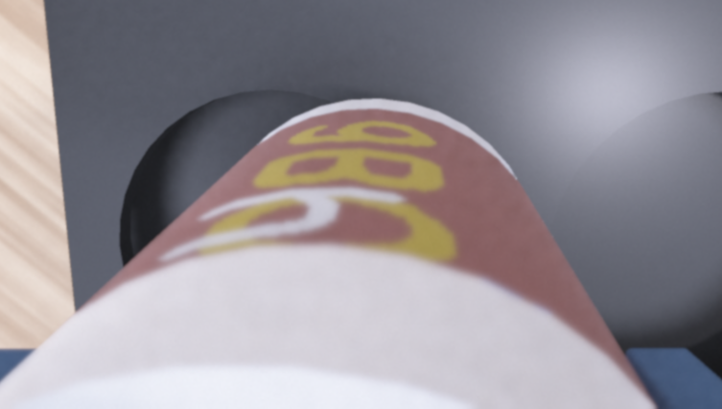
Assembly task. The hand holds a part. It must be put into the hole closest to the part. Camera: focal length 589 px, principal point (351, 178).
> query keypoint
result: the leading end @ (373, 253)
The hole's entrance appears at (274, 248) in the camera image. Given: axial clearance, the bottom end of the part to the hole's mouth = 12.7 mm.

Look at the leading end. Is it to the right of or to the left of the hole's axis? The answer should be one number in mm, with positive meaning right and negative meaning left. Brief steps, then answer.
Leading end at (373, 253), hole at (274, 248)
Gap along the axis ≈ 12.7 mm
Pushed straight in, it lands at (373, 229)
Its miss has a component of 91.4 px right
Scale that way ≈ 5.8 px/mm
Offset = 91.4 / 5.8 = 15.8 mm
Answer: 15.8
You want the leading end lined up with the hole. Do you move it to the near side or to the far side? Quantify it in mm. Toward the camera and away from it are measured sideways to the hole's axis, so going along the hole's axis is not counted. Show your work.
Leading end at (373, 253), hole at (274, 248)
Gap along the axis ≈ 12.7 mm
Pushed straight in, it lands at (373, 229)
Its miss has a component of 43.1 px to the near side
Scale that way ≈ 5.55 px/mm
Offset = 43.1 / 5.55 = 7.8 mm
Answer: far side, 7.8 mm
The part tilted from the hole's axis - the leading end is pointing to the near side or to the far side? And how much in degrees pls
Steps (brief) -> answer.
Leading end at (373, 253)
30 mm back along its center line: (356, 373)
If it were straight, that would be at (375, 351)
The difference has a component of 27.0 px to the far side
At about 9.09 px/mm, that's 27.0 / 9.09 = 3.0 mm
Its back end leans asin(3.0 / 30) = 6° that way, so its leading end points to the near side
Answer: near side, 6°
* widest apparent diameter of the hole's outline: 313 px
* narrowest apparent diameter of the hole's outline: 295 px
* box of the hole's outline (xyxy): [119, 91, 430, 388]
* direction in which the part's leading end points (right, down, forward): [0.10, -0.28, 0.95]
